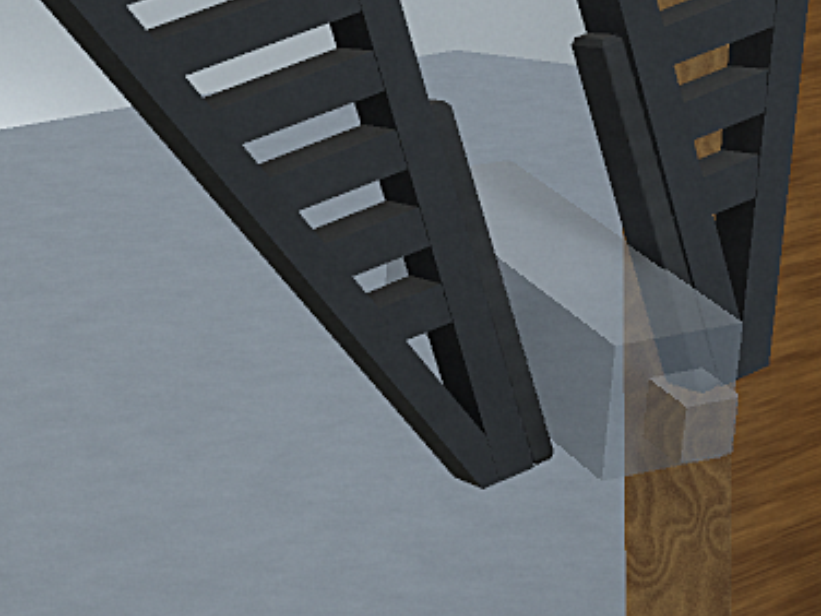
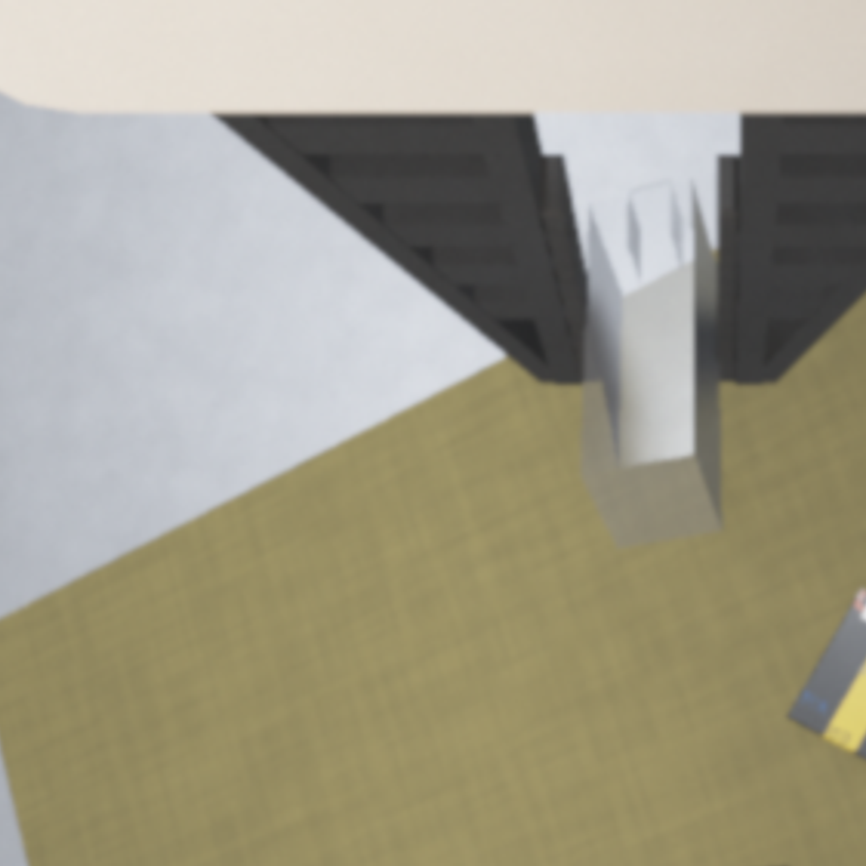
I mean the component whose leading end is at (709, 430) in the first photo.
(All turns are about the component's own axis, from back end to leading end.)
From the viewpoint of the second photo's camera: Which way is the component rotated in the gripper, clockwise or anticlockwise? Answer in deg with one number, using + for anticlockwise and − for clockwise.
13.7
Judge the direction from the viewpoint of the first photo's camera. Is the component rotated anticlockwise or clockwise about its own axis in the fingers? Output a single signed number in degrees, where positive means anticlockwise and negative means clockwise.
-13.7
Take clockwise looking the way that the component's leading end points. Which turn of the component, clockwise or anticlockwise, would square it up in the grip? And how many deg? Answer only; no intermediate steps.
13.7° clockwise
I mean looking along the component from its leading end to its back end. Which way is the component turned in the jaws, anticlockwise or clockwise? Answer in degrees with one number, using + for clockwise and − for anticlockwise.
13.7
